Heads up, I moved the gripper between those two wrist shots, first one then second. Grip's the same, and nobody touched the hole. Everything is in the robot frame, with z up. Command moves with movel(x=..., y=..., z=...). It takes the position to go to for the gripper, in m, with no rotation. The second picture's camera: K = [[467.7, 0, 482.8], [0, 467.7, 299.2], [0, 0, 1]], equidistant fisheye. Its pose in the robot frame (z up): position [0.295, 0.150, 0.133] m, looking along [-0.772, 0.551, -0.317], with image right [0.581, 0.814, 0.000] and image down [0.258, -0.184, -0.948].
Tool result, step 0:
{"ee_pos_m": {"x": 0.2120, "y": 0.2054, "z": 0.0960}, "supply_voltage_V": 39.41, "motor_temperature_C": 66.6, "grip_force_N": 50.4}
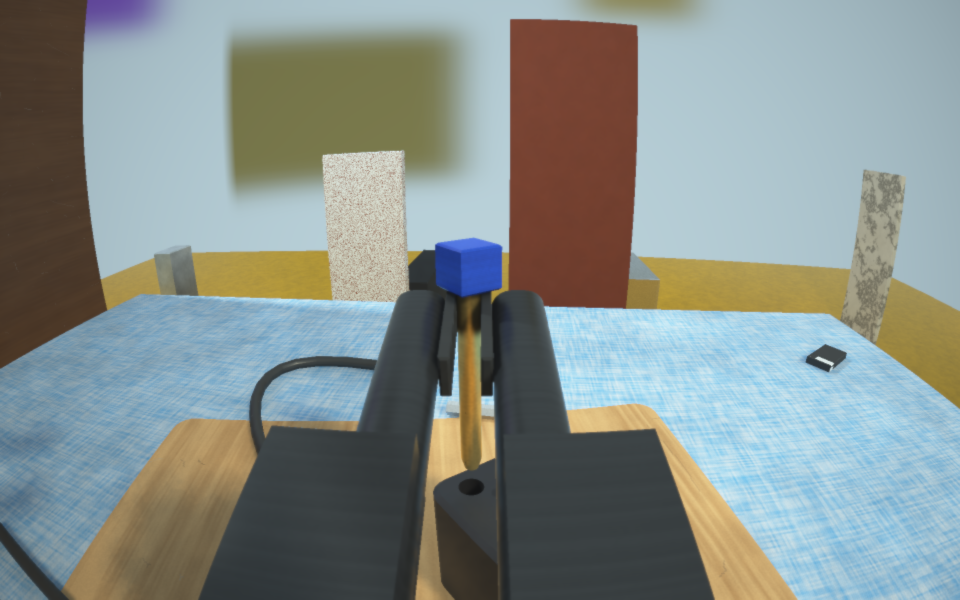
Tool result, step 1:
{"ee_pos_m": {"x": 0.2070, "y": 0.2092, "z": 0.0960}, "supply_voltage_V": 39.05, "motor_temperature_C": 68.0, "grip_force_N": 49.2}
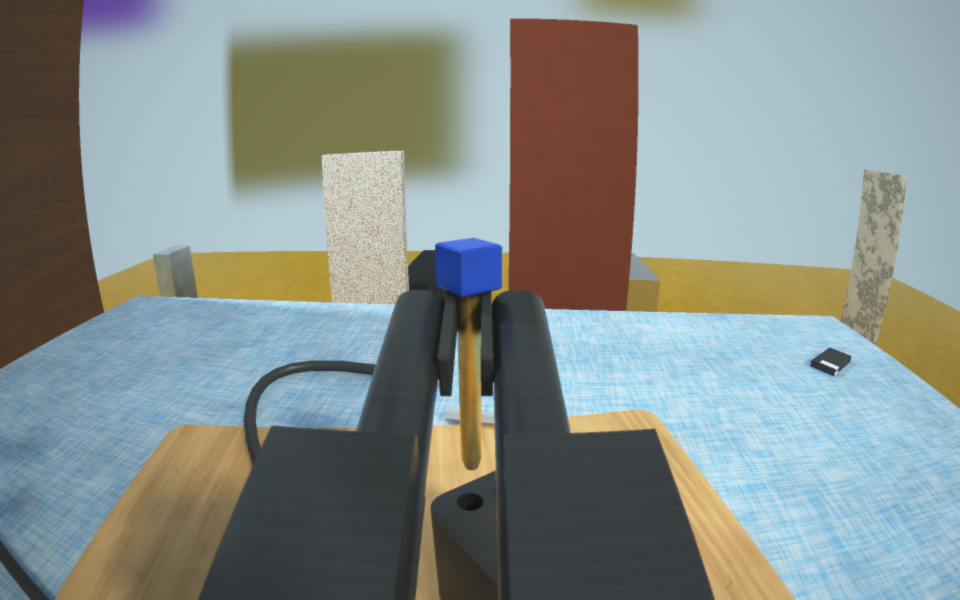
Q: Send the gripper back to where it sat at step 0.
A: movel(x=0.2120, y=0.2054, z=0.0960)
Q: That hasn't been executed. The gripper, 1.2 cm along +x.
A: movel(x=0.2190, y=0.2092, z=0.0960)
